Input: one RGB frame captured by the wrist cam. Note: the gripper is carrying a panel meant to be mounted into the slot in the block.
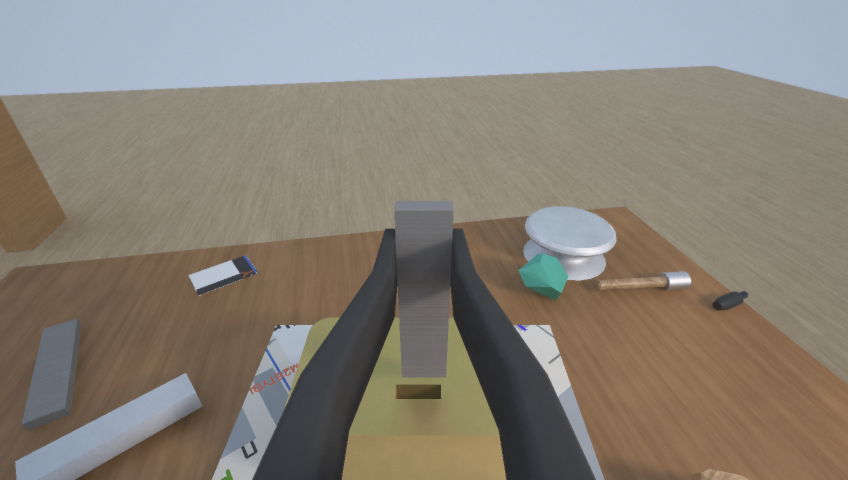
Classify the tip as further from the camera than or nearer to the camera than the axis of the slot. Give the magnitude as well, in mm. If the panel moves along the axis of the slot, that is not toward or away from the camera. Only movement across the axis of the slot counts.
Further, 2 mm

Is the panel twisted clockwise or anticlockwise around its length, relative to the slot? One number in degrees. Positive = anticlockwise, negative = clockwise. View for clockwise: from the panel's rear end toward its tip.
0

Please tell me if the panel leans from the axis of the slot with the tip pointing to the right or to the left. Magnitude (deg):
0°

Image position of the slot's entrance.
(418, 391)

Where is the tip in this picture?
(424, 371)

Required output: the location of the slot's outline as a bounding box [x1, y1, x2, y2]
[395, 384, 441, 399]

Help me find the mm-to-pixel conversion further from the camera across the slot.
1.9

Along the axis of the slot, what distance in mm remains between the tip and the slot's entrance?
11 mm

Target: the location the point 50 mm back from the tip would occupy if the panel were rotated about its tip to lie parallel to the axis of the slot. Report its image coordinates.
(424, 285)

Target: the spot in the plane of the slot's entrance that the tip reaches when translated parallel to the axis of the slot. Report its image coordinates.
(424, 387)
